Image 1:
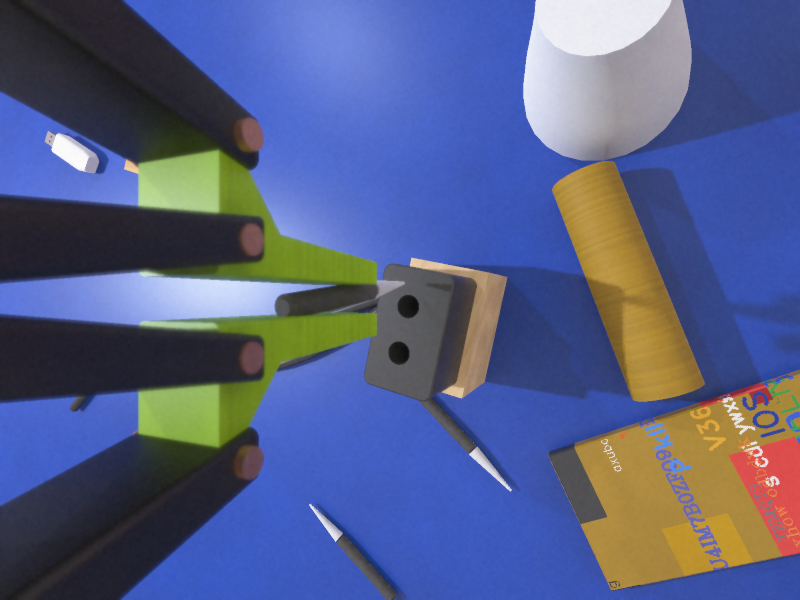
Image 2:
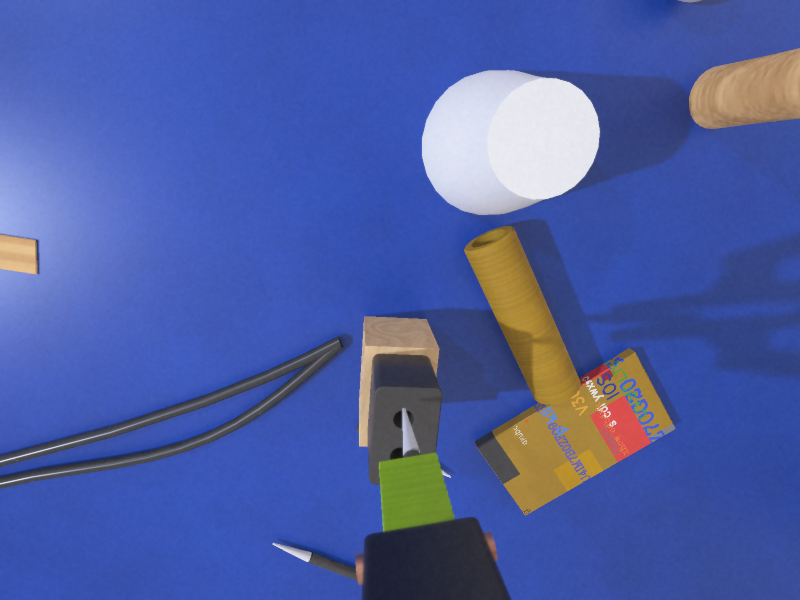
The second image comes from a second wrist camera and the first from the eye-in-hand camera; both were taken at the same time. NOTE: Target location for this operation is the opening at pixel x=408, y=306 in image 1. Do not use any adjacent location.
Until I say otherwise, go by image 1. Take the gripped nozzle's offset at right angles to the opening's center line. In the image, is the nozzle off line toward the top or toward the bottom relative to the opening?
Toward the top
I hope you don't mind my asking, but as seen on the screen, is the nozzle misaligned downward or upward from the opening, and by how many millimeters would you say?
Upward, 7 mm
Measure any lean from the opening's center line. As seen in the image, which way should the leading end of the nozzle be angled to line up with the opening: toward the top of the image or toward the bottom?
bottom
